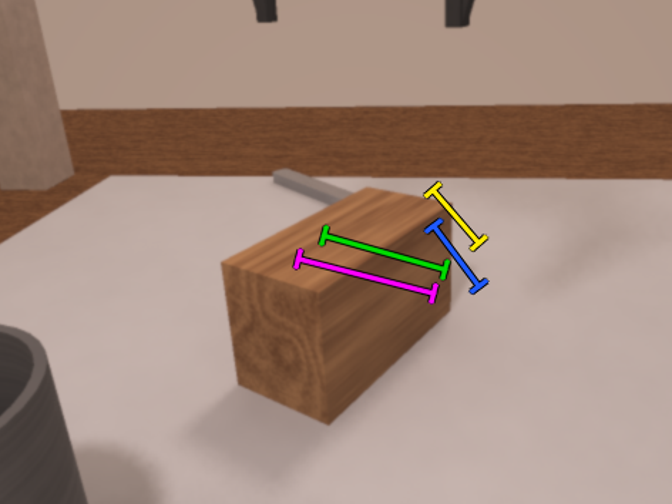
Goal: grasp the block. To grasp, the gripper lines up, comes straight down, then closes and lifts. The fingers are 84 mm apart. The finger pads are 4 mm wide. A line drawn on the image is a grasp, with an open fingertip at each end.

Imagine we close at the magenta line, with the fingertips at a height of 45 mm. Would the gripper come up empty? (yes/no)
no
